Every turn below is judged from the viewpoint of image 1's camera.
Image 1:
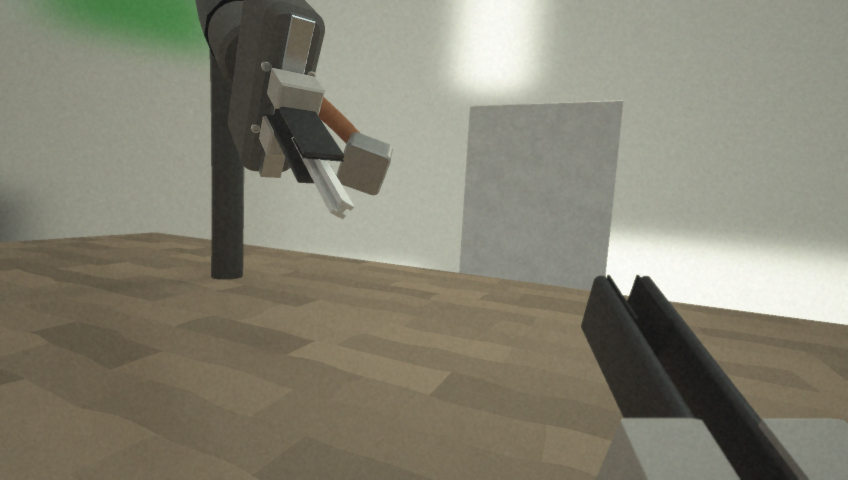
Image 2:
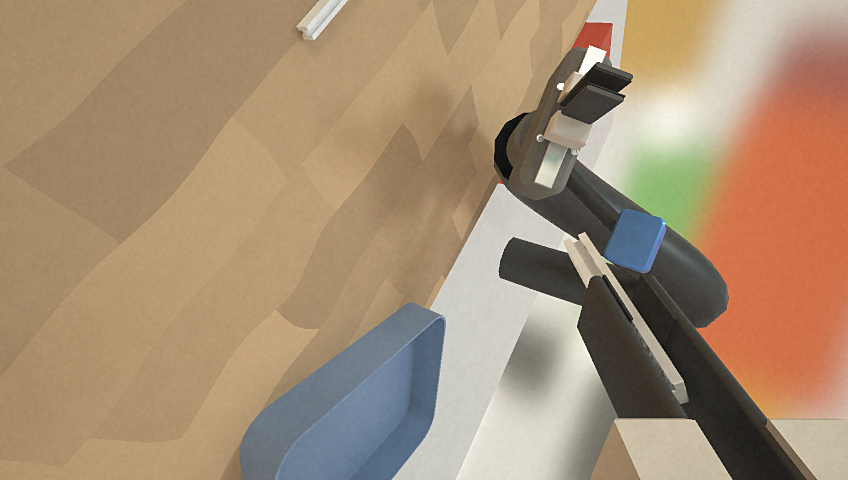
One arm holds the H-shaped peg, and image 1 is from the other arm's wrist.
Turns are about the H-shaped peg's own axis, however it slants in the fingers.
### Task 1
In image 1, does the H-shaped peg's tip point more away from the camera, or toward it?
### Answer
Toward
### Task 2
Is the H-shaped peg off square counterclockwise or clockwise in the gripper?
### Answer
Clockwise
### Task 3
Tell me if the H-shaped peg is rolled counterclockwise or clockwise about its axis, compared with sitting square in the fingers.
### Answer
Clockwise
